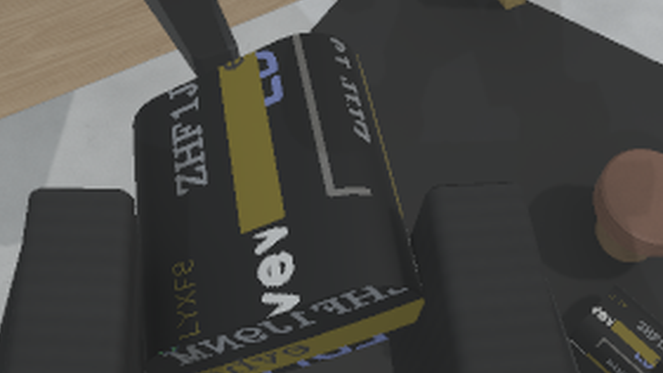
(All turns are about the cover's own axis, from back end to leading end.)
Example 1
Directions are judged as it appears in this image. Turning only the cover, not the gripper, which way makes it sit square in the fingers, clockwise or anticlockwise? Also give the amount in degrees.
31 degrees clockwise
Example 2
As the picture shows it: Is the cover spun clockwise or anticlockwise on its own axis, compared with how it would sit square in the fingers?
anticlockwise
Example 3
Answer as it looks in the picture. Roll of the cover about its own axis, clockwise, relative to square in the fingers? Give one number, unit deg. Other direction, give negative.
-31
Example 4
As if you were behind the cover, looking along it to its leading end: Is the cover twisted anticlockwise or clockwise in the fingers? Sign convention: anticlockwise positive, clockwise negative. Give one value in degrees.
+31
